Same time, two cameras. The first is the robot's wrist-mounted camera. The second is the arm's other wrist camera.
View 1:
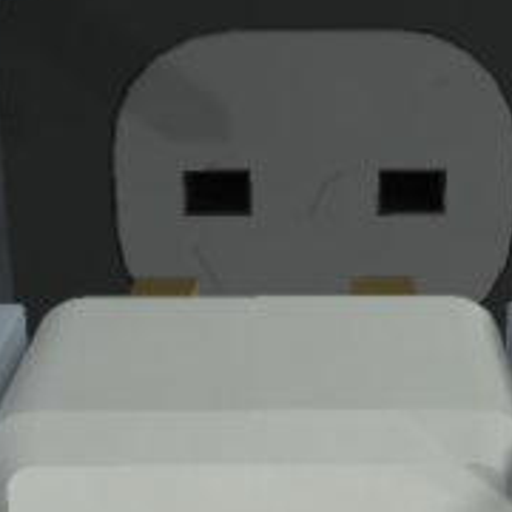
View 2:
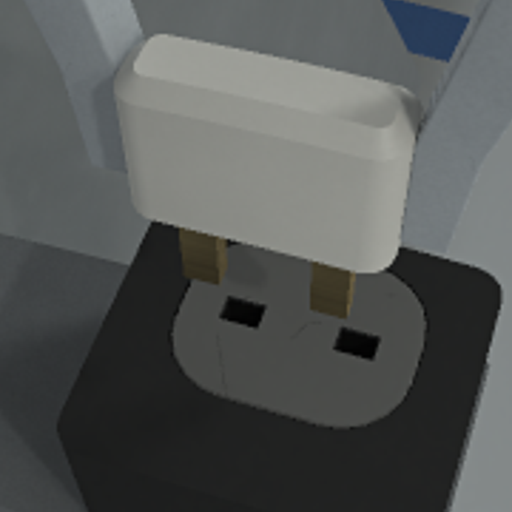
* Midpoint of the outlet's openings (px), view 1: [314, 192]
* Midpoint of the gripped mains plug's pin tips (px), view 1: [274, 293]
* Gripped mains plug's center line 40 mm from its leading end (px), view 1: [261, 463]
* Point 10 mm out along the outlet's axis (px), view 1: [314, 217]
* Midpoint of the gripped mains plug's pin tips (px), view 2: [267, 289]
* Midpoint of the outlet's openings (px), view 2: [299, 327]
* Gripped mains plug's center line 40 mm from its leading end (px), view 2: [266, 125]
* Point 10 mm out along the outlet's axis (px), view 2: [300, 296]
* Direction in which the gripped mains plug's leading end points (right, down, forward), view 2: [0.00, 0.40, 0.92]
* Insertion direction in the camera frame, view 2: [0.00, 0.40, 0.92]
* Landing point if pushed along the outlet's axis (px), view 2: [268, 346]
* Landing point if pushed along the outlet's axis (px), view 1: [278, 242]

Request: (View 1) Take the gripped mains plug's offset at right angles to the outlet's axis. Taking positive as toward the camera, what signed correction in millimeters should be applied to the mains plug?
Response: +6.0 mm

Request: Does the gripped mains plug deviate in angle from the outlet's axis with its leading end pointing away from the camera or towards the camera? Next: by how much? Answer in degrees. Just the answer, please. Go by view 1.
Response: 0.0°

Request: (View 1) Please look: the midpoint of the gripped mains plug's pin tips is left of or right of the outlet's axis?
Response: Left

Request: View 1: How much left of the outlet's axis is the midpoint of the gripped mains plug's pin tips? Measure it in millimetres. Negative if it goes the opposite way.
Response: 3.8
